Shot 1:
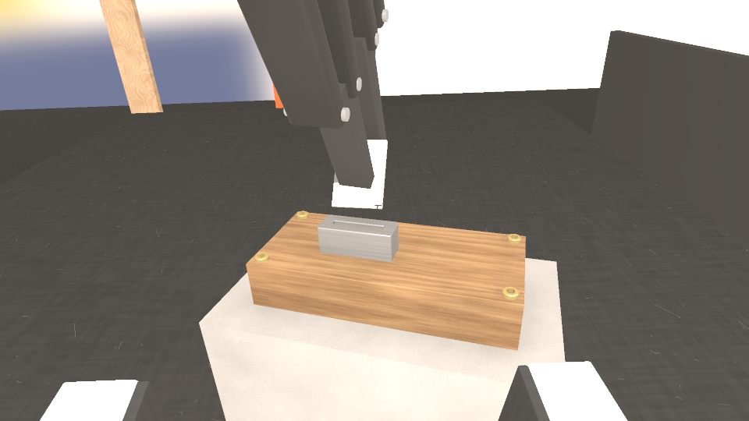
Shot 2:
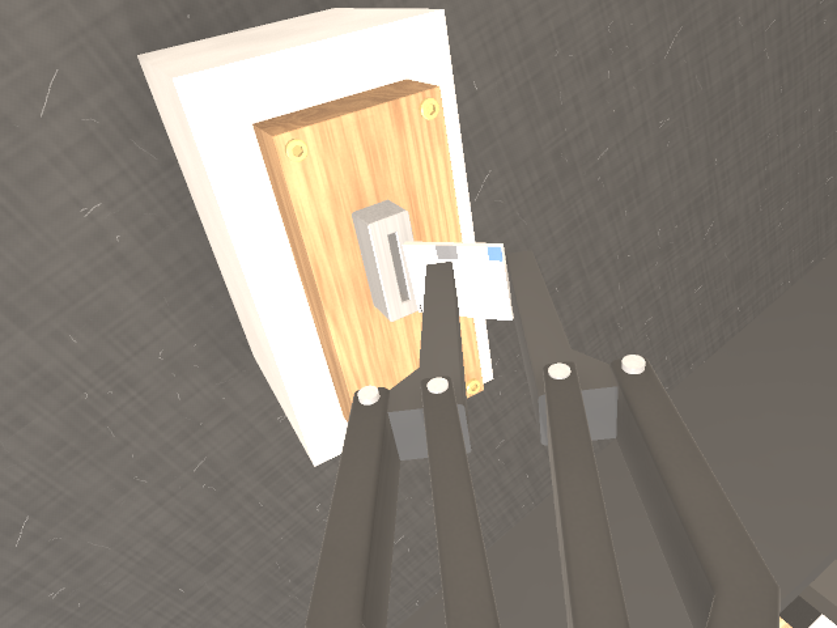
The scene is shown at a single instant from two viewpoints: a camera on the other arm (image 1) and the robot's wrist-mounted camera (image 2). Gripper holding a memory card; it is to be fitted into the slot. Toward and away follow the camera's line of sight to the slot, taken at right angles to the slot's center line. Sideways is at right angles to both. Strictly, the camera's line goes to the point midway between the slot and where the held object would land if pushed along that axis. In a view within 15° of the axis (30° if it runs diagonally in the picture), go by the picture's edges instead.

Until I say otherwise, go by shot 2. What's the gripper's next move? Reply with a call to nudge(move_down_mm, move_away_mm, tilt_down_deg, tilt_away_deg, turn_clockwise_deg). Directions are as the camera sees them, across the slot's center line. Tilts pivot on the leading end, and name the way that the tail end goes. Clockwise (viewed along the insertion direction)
nudge(0.1, 0.0, 29, -19, 0)
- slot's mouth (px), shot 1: [357, 224]
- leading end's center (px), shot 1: [356, 207]
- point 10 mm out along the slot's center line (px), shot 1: [356, 205]
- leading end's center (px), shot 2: [411, 277]
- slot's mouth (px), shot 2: [399, 268]
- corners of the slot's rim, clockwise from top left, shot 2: [388, 235], [396, 232], [409, 299], [402, 302]
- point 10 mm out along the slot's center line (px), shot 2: [413, 279]
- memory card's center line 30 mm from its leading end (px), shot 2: [501, 282]
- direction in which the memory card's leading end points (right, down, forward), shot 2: [-0.86, -0.08, 0.51]
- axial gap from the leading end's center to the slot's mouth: 9 mm
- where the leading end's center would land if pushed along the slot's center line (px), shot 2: [399, 268]
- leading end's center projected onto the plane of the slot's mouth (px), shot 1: [357, 224]
